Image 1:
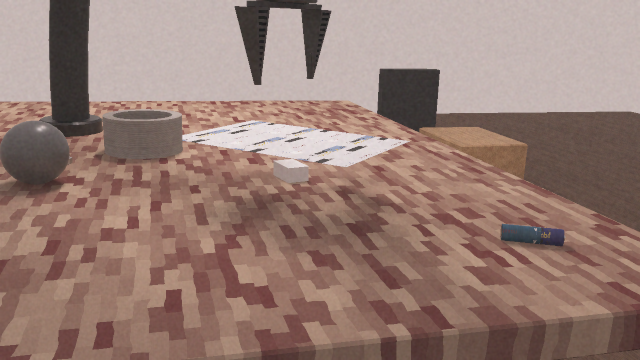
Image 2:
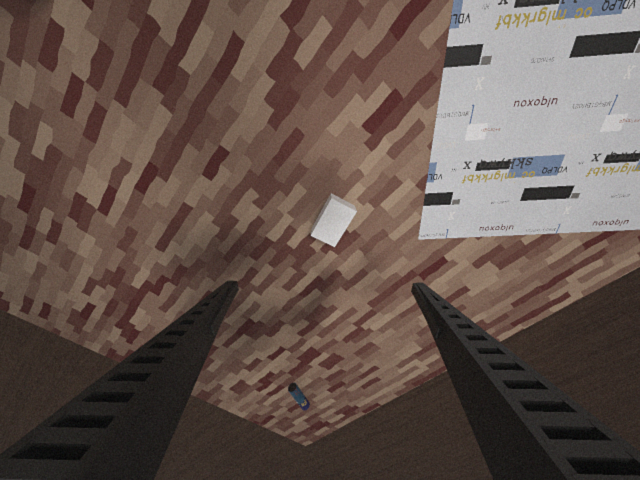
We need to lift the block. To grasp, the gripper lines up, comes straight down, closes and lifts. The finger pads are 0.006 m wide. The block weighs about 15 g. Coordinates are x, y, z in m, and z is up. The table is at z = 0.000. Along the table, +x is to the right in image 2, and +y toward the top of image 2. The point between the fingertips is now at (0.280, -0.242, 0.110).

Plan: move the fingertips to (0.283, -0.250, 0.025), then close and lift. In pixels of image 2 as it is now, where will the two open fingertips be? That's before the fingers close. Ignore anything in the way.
(276, 232) and (380, 232)

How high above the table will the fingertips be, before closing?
0.025 m

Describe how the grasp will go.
The fingers miss it, and close on air.

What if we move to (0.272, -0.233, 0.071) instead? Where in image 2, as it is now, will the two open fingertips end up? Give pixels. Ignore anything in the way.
(245, 237) and (382, 238)

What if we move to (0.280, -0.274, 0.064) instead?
(265, 281) and (383, 282)
